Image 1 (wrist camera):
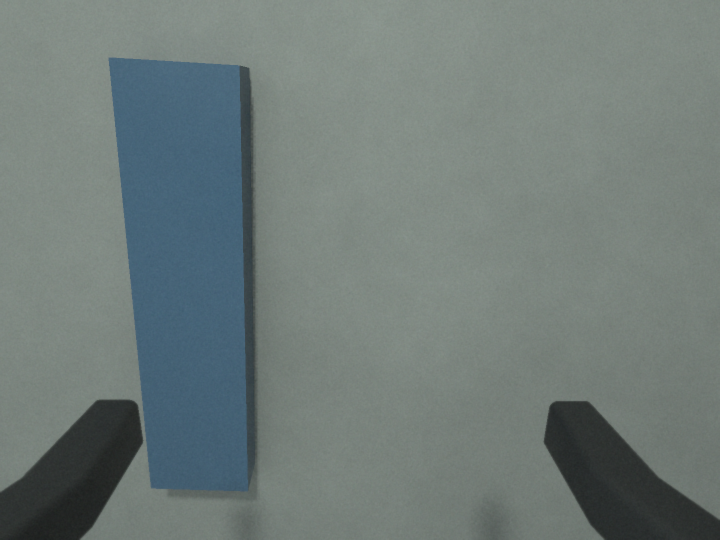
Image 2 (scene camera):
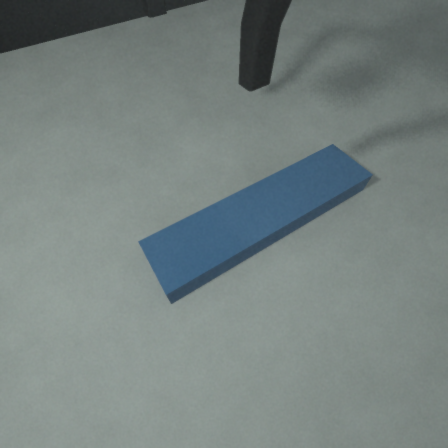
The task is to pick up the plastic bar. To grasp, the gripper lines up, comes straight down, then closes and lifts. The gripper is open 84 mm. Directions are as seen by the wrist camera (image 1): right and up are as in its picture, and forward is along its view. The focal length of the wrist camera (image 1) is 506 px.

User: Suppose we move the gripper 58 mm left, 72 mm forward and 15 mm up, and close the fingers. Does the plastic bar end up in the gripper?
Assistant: No

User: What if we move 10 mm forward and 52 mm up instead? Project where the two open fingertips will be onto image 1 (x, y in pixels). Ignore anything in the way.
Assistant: (160, 178) and (529, 183)

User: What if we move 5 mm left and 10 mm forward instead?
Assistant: (136, 410) and (507, 411)
